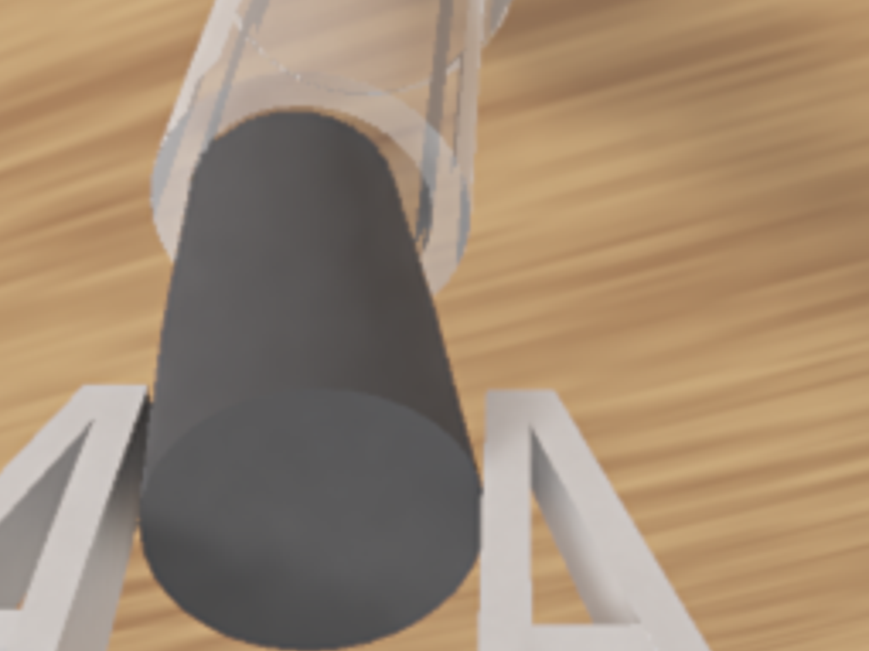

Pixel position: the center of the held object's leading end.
[293, 206]
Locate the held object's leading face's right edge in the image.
[395, 221]
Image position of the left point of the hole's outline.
[188, 186]
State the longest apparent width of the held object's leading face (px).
210 px
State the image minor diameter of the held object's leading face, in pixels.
184 px
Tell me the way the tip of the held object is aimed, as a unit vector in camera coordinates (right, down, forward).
[-0.22, -0.53, 0.82]
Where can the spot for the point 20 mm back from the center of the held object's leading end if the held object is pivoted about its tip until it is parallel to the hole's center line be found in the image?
[259, 365]
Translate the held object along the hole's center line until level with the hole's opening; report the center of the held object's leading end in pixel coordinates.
[295, 193]
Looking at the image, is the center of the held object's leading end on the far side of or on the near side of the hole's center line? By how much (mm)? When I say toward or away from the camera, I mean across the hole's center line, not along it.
near side, 2 mm
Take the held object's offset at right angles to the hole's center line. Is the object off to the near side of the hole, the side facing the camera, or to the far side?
near
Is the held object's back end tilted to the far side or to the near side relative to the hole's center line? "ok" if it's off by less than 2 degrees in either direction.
near side
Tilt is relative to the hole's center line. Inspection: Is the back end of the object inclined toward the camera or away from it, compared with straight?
The back end is inclined 8° toward the camera.
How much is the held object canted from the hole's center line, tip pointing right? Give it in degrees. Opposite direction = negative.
-7
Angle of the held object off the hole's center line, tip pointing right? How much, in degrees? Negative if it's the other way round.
-7
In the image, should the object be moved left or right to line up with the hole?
Right
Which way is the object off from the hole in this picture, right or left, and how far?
Left, 1 mm
